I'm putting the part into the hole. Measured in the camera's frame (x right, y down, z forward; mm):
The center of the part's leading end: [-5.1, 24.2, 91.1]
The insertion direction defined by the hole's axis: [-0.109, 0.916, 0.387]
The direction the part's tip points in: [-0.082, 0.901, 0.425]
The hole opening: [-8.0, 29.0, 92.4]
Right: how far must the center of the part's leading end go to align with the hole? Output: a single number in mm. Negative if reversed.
-2.3
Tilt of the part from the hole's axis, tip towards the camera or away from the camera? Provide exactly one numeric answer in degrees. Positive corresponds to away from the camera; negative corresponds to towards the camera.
+2
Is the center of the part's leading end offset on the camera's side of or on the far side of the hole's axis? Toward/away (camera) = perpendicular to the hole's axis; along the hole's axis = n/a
Far side
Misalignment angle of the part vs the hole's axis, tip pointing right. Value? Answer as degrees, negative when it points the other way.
+2
